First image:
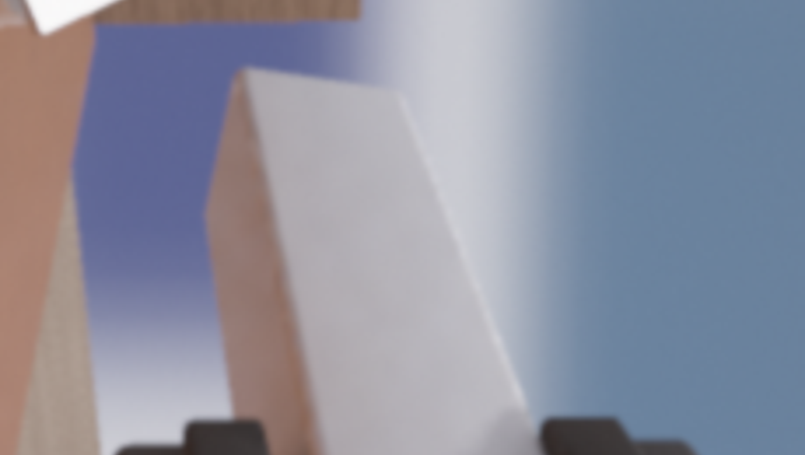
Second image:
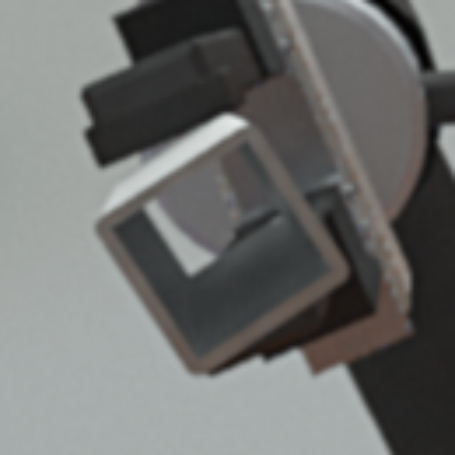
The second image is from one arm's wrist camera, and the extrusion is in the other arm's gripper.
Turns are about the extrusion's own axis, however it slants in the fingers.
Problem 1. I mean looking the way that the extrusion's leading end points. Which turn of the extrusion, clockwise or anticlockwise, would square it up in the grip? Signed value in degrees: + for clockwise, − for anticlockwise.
-9.2

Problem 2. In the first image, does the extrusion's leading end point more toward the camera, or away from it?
Away

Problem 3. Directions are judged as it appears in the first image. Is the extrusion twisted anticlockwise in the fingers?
No
